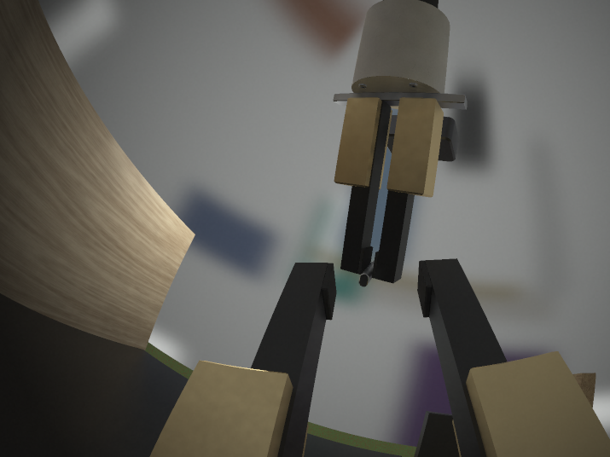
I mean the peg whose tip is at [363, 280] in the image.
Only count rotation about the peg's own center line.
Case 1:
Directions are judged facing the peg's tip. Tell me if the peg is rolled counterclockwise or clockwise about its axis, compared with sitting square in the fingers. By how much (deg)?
Clockwise, 9°
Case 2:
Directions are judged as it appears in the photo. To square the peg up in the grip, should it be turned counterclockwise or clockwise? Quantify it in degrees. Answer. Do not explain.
Counterclockwise, 9°
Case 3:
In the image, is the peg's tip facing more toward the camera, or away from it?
Toward
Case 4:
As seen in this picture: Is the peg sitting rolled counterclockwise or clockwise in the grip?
Clockwise
